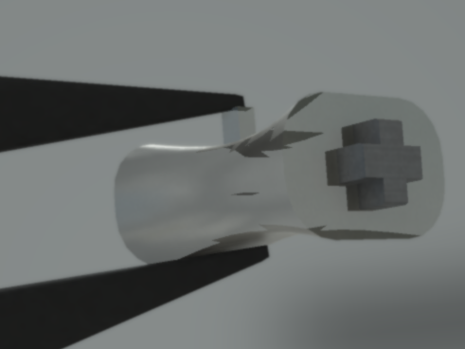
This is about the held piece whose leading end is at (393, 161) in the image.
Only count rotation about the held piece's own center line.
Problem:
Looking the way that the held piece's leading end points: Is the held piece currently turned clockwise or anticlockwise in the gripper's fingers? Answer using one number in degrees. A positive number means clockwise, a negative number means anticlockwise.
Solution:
-9
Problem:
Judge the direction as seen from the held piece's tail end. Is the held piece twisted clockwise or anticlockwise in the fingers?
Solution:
Anticlockwise
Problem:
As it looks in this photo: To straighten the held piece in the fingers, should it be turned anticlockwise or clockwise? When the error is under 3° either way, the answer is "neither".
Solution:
Anticlockwise
